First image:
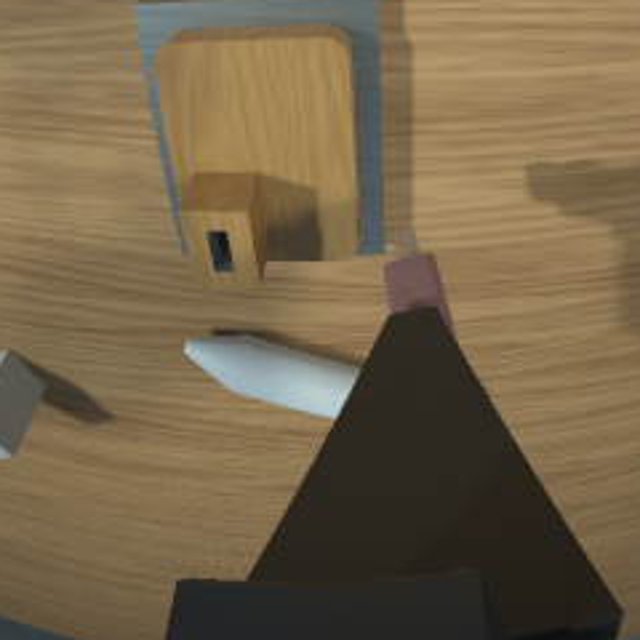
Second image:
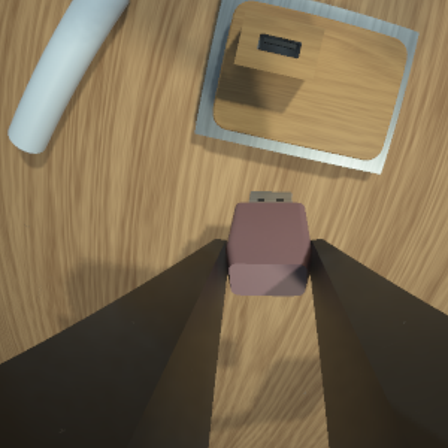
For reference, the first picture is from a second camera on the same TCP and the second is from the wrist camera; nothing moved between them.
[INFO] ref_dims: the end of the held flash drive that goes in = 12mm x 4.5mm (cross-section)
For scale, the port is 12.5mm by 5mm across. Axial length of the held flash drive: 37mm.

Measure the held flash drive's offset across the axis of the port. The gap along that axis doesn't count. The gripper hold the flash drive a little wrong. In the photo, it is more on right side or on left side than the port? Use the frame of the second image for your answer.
Left side

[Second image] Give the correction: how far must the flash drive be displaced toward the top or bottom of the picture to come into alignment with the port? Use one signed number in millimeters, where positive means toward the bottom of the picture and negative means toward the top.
-44 mm

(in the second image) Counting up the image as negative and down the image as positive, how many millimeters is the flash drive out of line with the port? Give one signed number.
+44 mm

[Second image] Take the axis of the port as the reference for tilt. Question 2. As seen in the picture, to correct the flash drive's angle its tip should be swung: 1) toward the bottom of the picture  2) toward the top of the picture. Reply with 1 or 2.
1

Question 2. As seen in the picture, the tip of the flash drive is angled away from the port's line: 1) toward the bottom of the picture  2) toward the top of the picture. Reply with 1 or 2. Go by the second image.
2

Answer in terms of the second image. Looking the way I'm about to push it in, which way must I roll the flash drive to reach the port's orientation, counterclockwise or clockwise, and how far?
Clockwise, 12.8°.

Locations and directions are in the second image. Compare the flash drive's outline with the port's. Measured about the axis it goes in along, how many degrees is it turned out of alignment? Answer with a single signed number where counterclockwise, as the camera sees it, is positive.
+12.8 degrees

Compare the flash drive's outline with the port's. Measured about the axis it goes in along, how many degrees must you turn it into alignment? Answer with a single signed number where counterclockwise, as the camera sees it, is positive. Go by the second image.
-12.8 degrees
